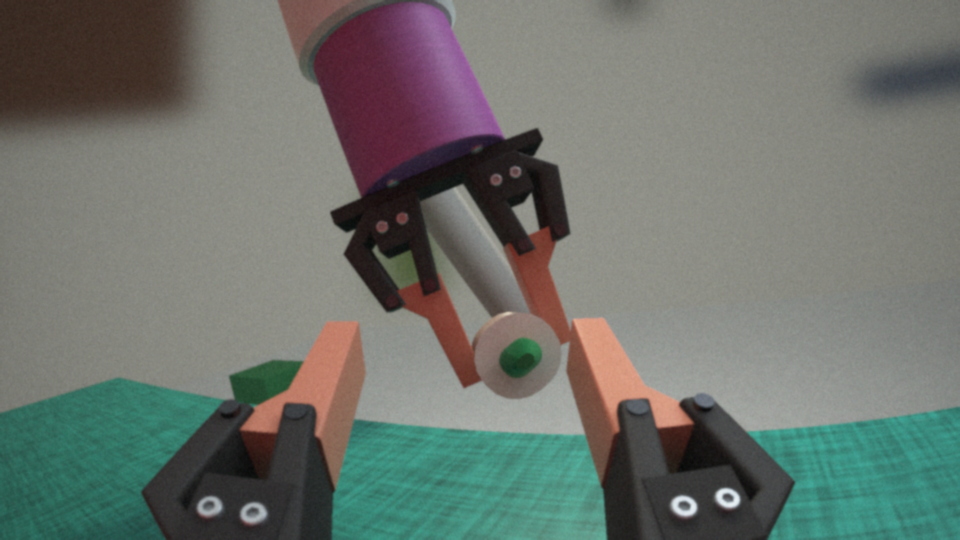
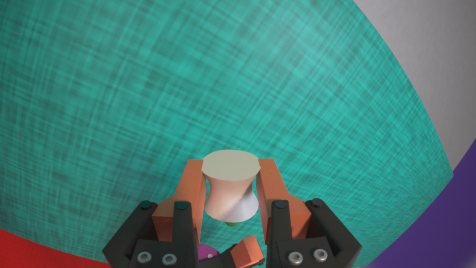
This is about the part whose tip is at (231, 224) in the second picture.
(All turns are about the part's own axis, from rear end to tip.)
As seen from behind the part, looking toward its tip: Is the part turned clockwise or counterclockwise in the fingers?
Clockwise

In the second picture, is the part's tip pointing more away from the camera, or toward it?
Away

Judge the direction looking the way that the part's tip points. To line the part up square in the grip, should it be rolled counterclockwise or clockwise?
Counterclockwise

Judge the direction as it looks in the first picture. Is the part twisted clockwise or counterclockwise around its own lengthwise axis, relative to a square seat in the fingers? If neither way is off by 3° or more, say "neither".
Counterclockwise

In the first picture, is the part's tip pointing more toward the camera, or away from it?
Toward

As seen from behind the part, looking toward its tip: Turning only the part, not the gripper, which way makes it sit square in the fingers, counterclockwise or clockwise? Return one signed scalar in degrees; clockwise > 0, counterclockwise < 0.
-17
